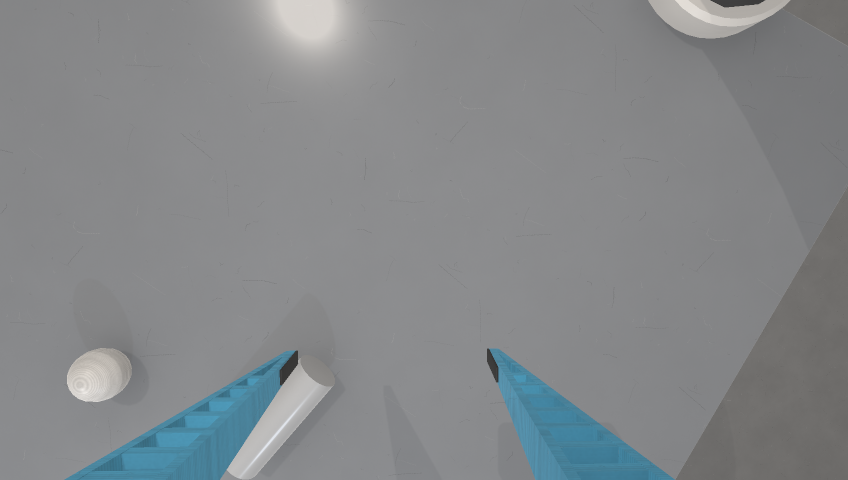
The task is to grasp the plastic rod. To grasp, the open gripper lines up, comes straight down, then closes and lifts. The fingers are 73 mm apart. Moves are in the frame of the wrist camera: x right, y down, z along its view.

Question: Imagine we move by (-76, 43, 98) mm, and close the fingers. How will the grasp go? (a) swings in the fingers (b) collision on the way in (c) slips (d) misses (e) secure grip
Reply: e

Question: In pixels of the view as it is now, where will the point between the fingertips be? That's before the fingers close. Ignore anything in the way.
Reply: (282, 382)

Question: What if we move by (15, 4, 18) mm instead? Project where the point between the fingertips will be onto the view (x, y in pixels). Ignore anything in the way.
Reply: (432, 353)

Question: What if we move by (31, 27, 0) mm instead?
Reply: (472, 425)

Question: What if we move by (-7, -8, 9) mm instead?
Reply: (376, 330)

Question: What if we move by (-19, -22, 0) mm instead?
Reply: (343, 299)
